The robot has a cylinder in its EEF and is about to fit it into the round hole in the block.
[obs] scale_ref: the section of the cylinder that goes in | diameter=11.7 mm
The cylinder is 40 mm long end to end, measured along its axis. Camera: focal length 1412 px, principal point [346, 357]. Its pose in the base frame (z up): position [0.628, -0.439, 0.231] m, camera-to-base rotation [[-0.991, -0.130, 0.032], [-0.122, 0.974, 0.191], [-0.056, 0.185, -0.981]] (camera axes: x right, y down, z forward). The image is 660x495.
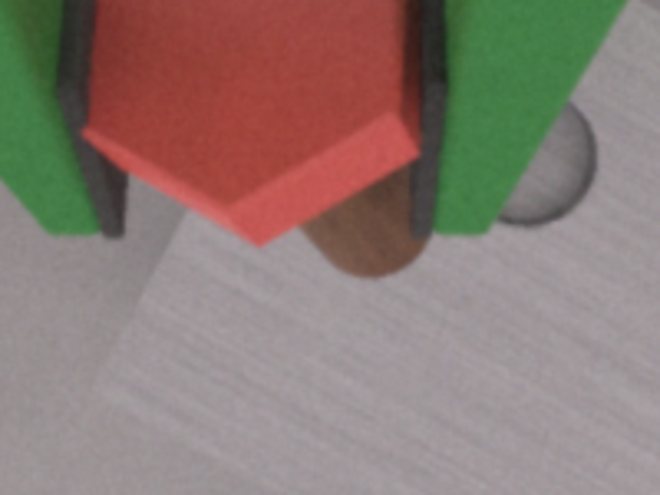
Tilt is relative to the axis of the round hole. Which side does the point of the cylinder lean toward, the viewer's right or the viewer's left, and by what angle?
The viewer's right, 11°
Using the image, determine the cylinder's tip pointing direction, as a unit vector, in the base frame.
[-0.24, 0.37, -0.90]
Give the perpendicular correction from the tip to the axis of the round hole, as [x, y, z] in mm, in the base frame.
[-14.5, -6.9, 0.0]
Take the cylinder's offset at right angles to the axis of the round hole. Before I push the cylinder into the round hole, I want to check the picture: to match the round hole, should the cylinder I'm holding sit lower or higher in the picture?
higher
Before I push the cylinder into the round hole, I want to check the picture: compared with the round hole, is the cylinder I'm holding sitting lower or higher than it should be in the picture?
lower
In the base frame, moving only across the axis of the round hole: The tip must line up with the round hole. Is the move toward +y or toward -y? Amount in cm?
0.7 cm -y
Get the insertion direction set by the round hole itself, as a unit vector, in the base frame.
[0.00, 0.00, -1.00]
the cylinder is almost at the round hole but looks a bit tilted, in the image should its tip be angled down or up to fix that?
its tip should be angled up.
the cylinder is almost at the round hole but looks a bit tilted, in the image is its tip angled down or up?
its tip is angled down.
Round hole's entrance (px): [529, 158]
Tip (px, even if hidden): [375, 220]
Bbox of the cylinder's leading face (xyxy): [322, 168, 429, 273]
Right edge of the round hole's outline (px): [598, 158]
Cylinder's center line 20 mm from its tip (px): [319, 142]
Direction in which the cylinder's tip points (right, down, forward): [0.25, 0.22, 0.94]
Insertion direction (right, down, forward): [0.06, -0.19, 0.98]
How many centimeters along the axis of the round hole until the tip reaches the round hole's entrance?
Can't tell exactly when looking along the axis: about 0.9 to 2.5 cm. A side view would help.
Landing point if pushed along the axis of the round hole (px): [381, 207]
